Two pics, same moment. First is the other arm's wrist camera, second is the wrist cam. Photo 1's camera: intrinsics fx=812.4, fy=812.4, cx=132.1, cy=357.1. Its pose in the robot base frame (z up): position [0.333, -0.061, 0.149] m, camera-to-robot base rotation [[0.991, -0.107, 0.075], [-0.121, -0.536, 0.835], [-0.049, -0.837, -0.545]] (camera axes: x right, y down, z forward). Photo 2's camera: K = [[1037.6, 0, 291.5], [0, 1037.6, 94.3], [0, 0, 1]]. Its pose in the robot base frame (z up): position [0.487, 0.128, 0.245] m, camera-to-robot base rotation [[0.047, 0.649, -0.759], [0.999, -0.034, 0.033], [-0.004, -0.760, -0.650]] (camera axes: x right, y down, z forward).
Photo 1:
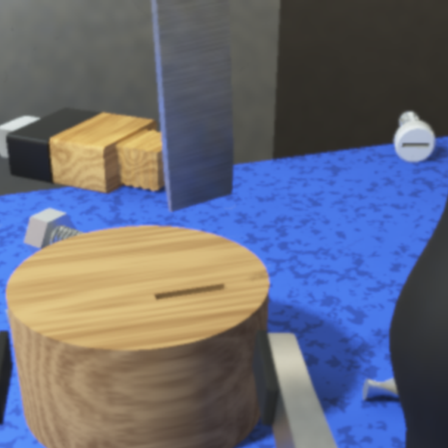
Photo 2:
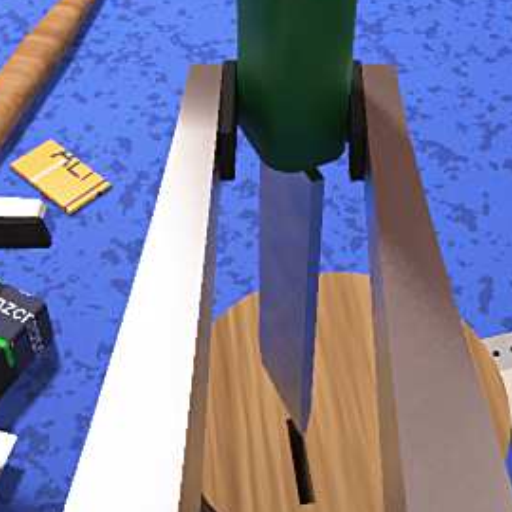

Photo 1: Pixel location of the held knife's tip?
[201, 202]

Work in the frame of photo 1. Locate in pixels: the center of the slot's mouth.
[190, 291]

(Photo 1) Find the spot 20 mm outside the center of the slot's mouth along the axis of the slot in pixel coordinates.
[190, 224]

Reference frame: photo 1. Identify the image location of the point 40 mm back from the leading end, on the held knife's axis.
[192, 37]

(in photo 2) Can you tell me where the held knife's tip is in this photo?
[283, 397]

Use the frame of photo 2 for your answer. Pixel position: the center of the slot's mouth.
[300, 459]

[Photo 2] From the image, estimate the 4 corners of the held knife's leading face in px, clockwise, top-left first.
[261, 362], [266, 360], [306, 433], [300, 435]

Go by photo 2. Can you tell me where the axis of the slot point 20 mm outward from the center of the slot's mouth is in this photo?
[300, 407]

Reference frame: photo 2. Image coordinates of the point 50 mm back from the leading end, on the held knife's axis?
[288, 214]

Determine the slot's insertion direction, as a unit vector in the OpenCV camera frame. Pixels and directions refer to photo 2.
[0.00, 0.76, 0.65]

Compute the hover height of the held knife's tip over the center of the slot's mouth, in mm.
27.3 mm

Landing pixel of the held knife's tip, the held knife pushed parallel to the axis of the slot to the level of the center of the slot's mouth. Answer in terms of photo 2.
[284, 470]

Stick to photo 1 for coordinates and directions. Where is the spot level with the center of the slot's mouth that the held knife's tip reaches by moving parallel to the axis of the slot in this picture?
[201, 296]

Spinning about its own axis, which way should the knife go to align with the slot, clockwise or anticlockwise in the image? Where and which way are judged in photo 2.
It should go clockwise.

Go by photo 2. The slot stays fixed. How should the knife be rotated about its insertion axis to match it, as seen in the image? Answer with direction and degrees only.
clockwise 16.7 degrees

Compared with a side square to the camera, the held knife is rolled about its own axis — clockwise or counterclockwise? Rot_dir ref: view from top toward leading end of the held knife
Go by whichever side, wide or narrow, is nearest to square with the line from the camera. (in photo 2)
Counterclockwise

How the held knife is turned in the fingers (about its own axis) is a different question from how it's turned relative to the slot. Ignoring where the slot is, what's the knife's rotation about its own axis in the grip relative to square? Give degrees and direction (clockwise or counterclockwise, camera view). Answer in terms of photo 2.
25.2° counterclockwise

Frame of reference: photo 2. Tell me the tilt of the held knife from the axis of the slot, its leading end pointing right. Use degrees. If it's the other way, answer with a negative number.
-1.6

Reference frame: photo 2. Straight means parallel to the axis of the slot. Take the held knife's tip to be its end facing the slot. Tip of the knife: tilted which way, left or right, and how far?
1.6° to the left

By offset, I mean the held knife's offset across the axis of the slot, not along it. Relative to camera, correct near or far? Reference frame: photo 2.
Far

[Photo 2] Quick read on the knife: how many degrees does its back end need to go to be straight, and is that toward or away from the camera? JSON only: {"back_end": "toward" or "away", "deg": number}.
{"back_end": "toward", "deg": 2.3}

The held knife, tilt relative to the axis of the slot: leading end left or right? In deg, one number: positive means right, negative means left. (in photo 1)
2.5

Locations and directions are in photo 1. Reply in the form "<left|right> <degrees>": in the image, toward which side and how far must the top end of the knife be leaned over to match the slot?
right 2.5

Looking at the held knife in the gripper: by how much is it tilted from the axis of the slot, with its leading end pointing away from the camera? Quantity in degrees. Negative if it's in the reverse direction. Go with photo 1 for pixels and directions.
-1.3

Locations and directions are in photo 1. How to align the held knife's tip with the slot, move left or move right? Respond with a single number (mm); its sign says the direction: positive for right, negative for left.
-2.9
